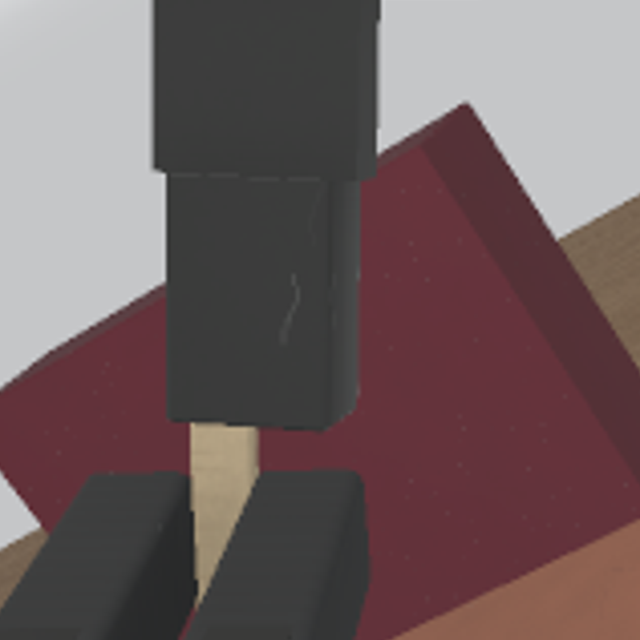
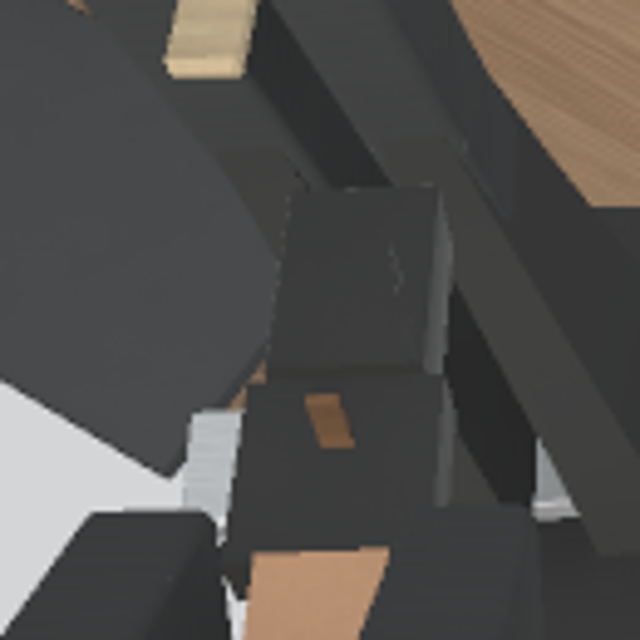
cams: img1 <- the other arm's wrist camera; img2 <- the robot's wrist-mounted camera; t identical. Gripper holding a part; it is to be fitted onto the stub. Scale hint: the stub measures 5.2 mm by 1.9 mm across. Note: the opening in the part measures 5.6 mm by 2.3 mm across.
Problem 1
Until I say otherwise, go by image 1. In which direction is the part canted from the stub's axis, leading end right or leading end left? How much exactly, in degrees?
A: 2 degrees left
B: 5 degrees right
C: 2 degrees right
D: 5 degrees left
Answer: A

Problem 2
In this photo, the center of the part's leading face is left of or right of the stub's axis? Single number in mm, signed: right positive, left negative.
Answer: 3.0

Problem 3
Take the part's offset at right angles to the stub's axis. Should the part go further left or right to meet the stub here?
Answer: left

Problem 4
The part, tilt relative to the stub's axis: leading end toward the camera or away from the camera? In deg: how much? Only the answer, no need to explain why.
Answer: 1 degree toward

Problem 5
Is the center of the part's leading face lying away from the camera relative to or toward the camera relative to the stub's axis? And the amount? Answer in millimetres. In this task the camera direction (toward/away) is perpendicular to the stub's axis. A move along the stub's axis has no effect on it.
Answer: 18.5 mm toward
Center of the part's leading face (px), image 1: (264, 416)
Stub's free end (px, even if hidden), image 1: (221, 370)
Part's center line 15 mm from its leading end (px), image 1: (266, 203)
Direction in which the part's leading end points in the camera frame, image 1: [-0.04, 0.99, 0.16]
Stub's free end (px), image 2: (202, 72)
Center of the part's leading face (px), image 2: (373, 219)
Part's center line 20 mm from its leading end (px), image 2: (349, 432)
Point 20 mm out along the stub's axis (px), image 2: (153, 298)
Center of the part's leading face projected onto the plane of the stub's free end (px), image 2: (373, 215)
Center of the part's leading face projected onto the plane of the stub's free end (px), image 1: (264, 421)
